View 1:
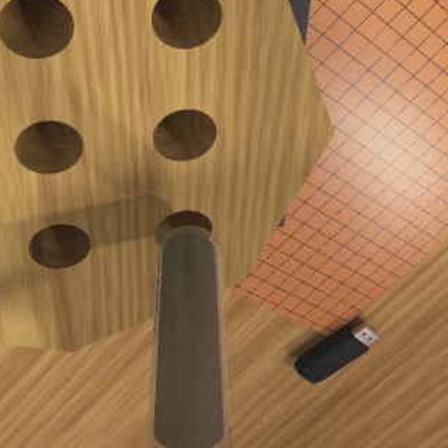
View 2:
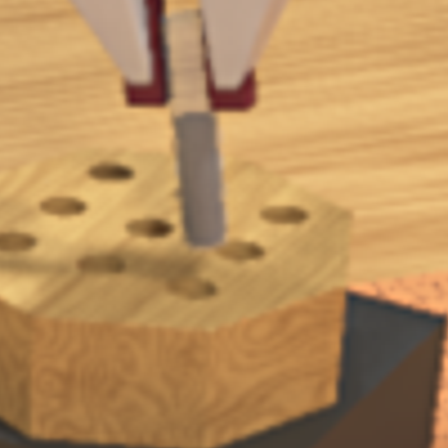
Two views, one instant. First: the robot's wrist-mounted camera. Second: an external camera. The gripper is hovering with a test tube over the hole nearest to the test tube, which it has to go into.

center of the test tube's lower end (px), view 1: (188, 245)
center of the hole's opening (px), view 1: (183, 232)
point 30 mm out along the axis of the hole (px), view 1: (209, 373)
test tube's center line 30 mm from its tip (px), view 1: (188, 412)
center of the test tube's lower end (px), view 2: (206, 242)
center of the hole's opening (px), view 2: (192, 288)
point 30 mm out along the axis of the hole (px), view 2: (199, 177)
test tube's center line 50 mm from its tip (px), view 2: (188, 48)
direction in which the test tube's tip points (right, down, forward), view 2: [0.14, 0.84, 0.52]
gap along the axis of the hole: 9.7 mm
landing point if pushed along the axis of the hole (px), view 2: (203, 277)
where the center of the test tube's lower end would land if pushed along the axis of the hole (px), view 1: (181, 208)
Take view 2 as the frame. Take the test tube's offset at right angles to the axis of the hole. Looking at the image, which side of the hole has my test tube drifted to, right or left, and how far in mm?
Right, 2.7 mm
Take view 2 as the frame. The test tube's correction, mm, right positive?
-2.7 mm
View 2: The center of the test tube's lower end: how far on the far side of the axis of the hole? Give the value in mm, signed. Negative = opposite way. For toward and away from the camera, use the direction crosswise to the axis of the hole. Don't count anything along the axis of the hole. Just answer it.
6.6
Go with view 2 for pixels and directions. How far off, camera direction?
6.6 mm too far from the camera.
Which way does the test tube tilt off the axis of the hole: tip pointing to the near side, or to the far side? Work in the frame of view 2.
near side
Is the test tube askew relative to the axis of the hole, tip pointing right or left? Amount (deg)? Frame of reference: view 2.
right, 8.3 degrees
